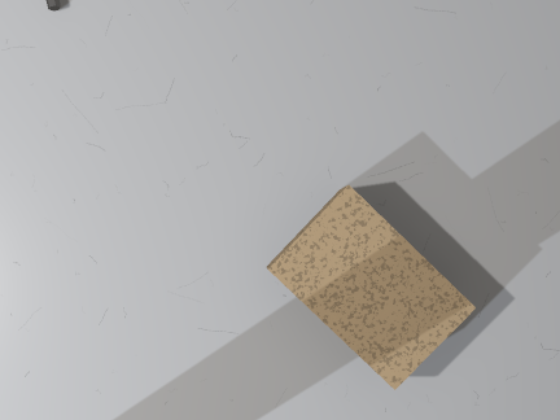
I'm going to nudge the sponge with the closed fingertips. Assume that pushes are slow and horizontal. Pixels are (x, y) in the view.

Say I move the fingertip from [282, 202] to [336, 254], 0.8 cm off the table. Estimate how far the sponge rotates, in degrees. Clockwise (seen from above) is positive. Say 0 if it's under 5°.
0
